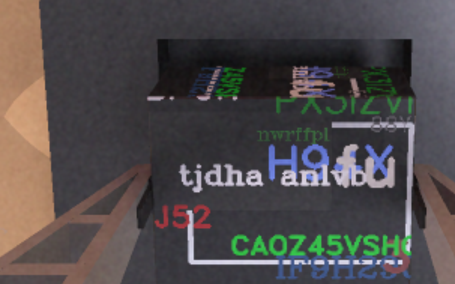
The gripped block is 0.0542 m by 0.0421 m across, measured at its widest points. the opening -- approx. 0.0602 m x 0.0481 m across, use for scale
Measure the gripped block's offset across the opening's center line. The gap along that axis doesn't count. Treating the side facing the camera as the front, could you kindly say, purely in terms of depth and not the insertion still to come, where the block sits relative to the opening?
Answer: Behind it

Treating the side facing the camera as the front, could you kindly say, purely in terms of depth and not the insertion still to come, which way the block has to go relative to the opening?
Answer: Toward the front
